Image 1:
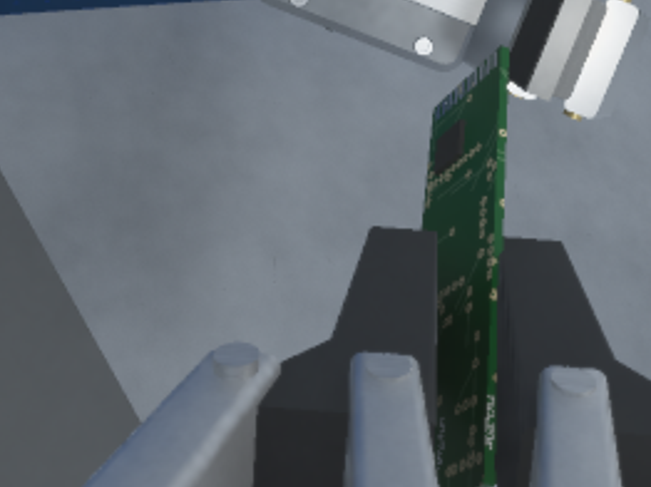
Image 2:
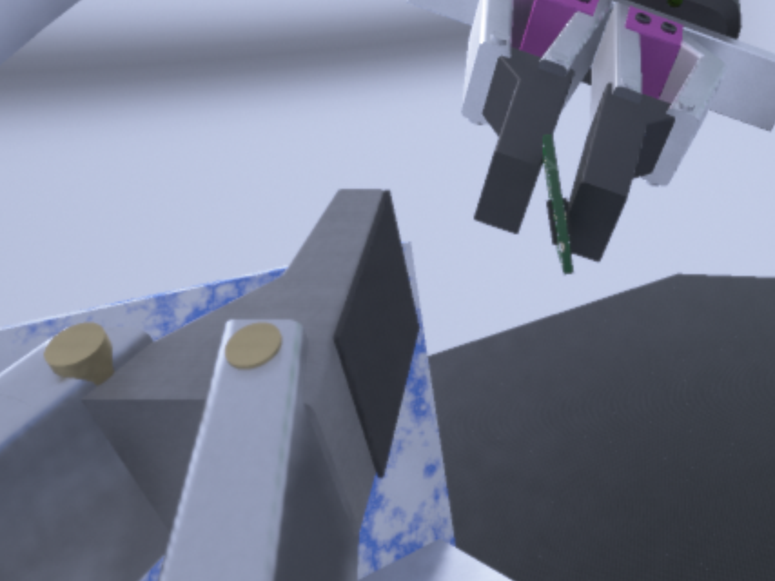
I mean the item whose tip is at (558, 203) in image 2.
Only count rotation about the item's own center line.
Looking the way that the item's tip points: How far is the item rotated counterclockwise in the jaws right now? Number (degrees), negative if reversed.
-27.9

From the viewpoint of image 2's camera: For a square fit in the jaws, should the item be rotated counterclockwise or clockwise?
clockwise
